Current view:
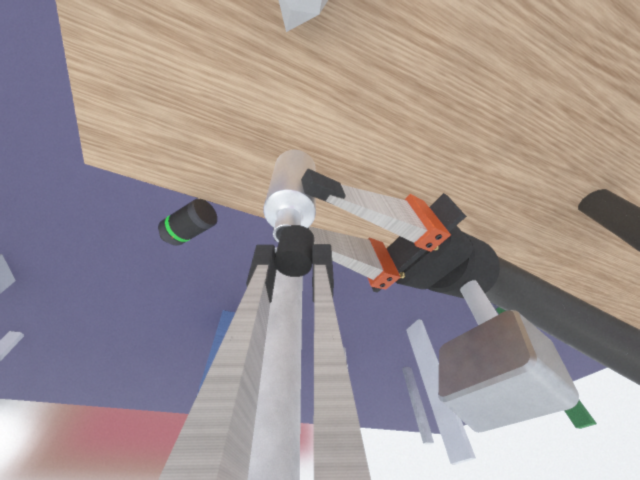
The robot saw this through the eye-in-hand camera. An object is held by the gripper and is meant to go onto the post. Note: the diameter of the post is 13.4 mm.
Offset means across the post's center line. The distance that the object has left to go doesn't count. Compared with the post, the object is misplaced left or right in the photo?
Right

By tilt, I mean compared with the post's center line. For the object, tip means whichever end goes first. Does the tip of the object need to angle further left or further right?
Further left

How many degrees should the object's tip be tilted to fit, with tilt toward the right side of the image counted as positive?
-3.2°
